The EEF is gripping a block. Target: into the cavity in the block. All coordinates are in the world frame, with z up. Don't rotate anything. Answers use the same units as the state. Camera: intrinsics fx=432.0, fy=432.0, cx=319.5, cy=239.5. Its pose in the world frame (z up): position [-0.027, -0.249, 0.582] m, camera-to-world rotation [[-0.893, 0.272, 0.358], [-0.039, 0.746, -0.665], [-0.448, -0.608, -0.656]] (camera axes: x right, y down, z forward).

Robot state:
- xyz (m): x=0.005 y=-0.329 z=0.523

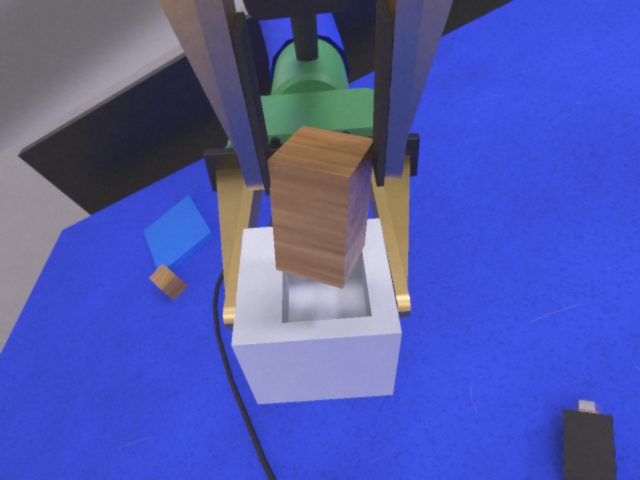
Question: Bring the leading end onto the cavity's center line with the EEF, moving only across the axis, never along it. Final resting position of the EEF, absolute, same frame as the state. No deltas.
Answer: x=0.005 y=-0.330 z=0.523
